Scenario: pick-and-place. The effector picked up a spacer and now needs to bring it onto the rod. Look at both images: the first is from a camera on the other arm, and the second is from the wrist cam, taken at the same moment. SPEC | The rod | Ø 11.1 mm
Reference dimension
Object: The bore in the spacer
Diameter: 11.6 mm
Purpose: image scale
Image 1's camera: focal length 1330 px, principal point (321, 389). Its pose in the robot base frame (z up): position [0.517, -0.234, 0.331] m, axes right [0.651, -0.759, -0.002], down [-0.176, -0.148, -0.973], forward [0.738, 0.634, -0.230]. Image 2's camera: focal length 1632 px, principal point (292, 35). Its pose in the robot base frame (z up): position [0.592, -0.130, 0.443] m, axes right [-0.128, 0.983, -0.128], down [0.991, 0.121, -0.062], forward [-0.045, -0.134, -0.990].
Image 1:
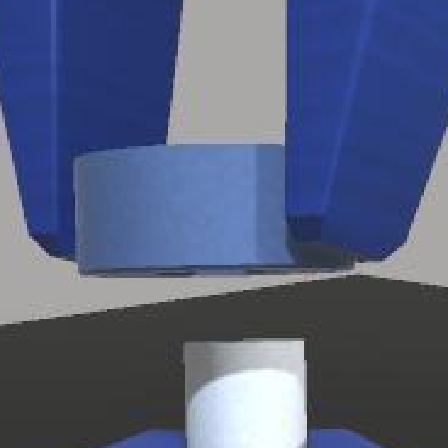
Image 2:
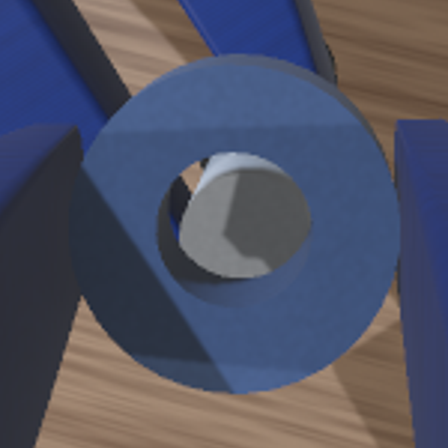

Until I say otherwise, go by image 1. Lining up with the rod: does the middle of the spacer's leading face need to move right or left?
Right

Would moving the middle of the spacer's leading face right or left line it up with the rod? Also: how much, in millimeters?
2 mm right

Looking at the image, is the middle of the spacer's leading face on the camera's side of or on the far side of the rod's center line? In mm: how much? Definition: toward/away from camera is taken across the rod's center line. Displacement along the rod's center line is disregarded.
3 mm to the camera's side

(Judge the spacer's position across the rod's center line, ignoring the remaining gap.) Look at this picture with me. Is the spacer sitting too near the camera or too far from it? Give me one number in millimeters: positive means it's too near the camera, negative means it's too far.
+3 mm

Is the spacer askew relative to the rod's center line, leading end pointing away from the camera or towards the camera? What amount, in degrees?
0°
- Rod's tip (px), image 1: (244, 341)
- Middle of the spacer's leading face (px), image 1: (217, 273)
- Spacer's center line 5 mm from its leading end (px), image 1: (216, 216)
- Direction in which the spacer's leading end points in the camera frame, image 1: [0.02, 1.00, 0.06]
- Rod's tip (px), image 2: (245, 238)
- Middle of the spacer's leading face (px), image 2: (240, 206)
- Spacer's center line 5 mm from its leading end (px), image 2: (237, 218)
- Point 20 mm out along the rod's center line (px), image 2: (232, 292)
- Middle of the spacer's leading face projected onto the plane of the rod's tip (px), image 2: (244, 194)
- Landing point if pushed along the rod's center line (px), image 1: (219, 343)
